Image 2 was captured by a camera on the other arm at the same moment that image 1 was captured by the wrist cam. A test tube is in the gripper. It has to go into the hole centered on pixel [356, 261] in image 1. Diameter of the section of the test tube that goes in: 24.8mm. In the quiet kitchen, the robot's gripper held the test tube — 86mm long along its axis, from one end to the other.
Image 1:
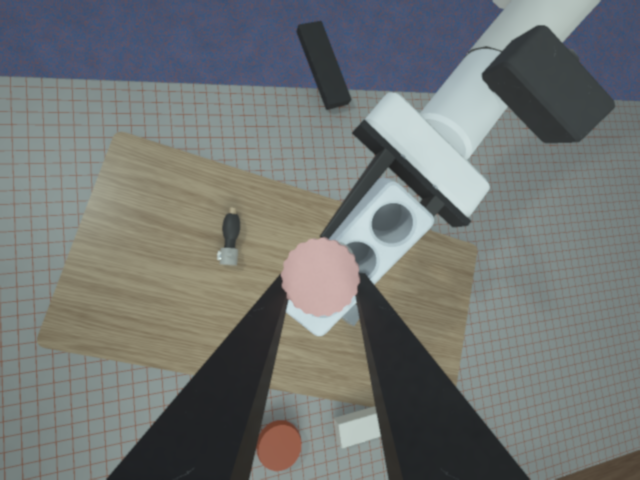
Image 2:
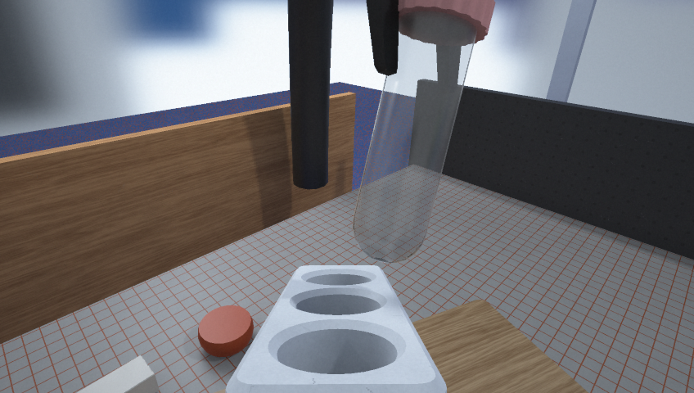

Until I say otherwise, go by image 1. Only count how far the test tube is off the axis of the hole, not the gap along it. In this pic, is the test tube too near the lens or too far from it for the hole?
Too near
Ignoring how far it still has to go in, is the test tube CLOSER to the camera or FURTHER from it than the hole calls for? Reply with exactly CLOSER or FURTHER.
CLOSER
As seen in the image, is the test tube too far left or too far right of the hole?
Too far left
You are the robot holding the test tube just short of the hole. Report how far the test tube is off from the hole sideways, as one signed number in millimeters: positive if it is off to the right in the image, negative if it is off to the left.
-13.3 mm
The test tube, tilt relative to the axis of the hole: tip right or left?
right
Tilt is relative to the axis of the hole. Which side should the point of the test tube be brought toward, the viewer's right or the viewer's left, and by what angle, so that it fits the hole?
The viewer's left, 3°
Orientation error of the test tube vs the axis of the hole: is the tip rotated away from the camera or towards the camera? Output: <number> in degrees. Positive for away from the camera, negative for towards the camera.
14
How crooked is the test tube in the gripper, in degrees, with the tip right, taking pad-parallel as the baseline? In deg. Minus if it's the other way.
6
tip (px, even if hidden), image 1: (335, 259)
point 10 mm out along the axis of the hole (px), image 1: (357, 266)
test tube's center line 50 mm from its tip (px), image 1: (328, 267)
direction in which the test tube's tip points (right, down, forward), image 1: [0.11, -0.03, 0.99]
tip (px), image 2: (381, 260)
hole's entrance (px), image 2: (338, 299)
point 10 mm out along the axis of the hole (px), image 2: (338, 268)
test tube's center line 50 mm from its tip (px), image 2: (416, 113)
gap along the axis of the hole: 11.6 mm
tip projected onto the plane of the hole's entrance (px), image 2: (381, 294)
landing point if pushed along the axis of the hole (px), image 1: (335, 254)
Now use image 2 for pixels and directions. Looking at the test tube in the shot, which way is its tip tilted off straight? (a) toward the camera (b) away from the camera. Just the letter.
b
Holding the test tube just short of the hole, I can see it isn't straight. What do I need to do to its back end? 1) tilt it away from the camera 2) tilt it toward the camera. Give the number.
1
